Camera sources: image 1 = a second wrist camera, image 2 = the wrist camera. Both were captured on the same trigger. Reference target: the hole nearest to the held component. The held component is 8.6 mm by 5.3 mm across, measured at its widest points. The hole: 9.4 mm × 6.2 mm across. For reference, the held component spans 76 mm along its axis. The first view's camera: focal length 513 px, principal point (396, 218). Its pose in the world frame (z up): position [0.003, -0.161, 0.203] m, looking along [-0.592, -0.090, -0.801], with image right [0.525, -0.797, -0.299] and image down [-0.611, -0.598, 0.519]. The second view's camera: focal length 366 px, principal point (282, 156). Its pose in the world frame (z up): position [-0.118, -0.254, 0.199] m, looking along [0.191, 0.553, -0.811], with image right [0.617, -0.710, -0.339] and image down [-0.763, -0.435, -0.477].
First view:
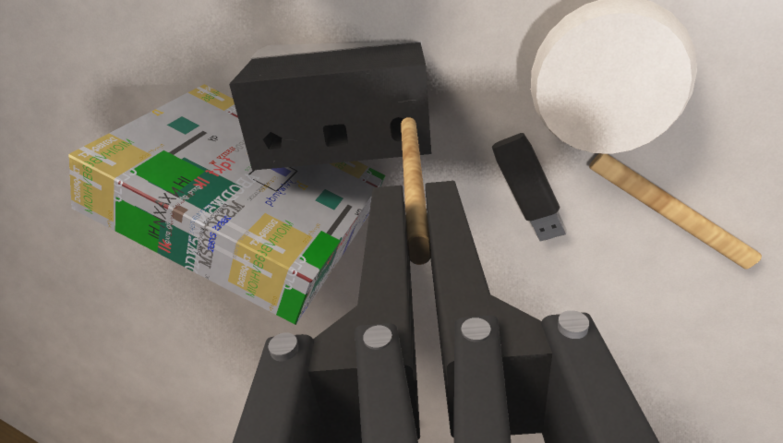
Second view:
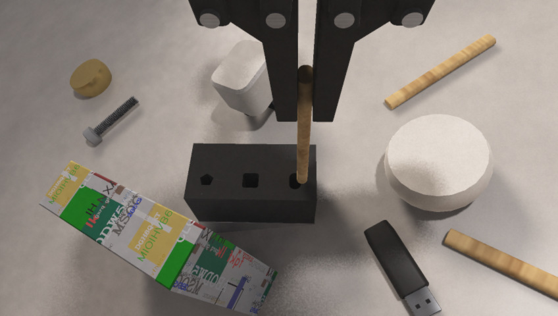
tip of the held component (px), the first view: (408, 128)
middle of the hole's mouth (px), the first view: (399, 129)
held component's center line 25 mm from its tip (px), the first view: (411, 157)
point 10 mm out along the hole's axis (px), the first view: (399, 140)
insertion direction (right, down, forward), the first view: [-0.01, -0.52, 0.86]
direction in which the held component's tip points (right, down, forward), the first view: [-0.01, -0.52, 0.86]
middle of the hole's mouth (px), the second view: (295, 181)
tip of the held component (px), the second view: (302, 176)
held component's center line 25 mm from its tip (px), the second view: (302, 151)
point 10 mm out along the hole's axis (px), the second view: (295, 172)
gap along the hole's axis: 3 mm
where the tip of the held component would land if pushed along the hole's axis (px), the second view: (301, 179)
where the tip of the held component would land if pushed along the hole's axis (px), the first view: (408, 125)
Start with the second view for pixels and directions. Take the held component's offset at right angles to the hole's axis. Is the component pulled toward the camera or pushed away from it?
pushed
